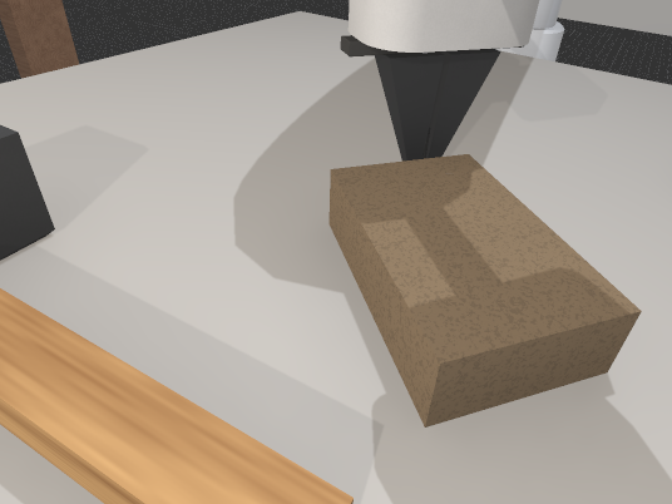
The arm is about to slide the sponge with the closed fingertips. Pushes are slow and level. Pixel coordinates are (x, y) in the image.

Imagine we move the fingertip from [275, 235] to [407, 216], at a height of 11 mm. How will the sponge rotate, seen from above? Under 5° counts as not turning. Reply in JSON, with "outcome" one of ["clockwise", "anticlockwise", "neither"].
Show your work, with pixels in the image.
In the image, it goes mostly right.
The center of mass is at [451, 258]. Projected to the push's height, it's at [450, 265].
The push's line passes above the center of mass.
Pushing right, above the center of mass, turns it clockwise.
Answer: {"outcome": "clockwise"}
